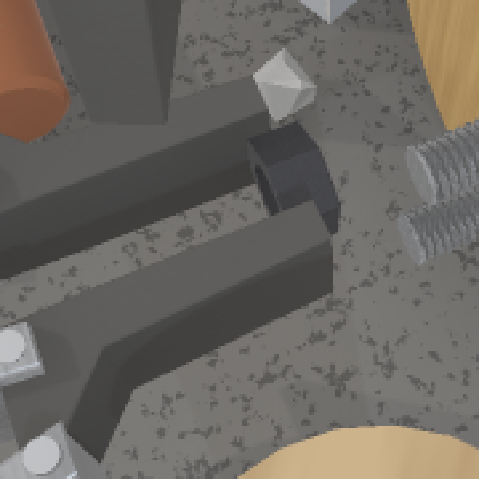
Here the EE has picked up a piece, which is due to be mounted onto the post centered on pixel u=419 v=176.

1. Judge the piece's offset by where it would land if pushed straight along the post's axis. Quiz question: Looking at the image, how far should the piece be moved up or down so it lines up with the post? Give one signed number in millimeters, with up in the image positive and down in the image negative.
-5.8 mm

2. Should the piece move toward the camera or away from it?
toward

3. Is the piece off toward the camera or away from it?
away

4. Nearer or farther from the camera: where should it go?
nearer
